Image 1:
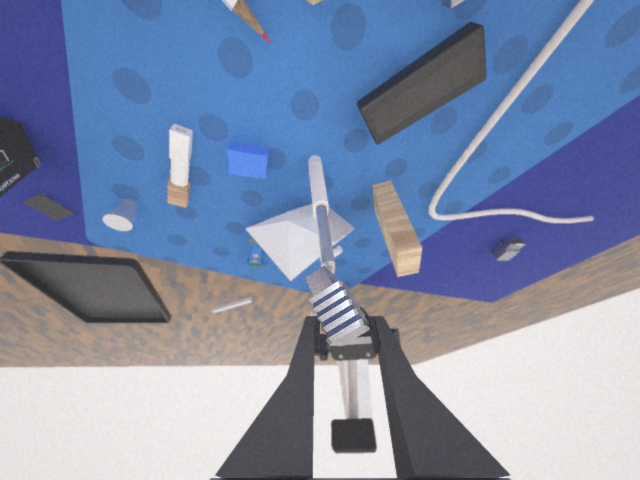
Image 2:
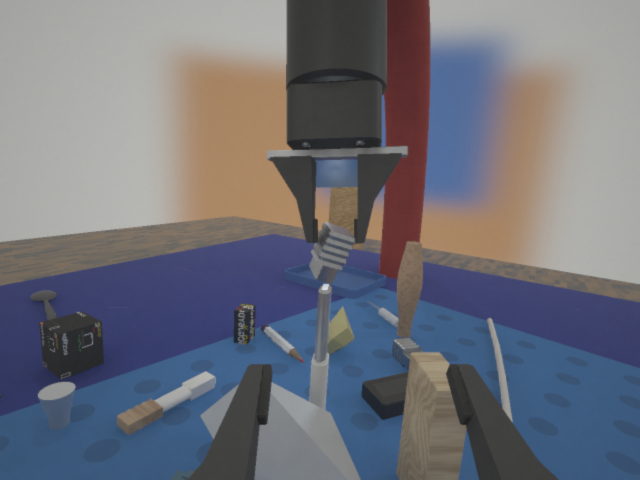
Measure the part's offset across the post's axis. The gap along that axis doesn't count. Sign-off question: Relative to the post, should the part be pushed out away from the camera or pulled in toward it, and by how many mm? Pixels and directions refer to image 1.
Out away from the camera, 5.6 mm
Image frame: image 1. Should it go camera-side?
No.
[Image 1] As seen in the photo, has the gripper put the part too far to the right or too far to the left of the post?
It has put it too far to the left.
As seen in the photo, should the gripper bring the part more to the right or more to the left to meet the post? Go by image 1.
It should bring it more to the right.
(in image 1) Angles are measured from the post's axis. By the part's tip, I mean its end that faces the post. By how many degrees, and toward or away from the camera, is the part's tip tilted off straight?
4 degrees, toward the camera.
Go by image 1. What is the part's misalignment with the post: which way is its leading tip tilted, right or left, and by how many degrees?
Left, 19 degrees
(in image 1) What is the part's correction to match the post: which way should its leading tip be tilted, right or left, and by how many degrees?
Right, 19 degrees
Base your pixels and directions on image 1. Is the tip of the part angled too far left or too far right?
Too far left
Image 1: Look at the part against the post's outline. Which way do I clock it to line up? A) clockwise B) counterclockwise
A
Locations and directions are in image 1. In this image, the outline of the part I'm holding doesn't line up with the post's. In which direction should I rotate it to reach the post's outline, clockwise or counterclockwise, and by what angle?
Clockwise, 25°.
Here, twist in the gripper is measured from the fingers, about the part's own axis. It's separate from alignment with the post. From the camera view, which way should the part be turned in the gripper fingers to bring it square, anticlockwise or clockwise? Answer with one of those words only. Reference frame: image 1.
clockwise
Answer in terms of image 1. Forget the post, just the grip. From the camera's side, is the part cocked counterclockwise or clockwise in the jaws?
counterclockwise
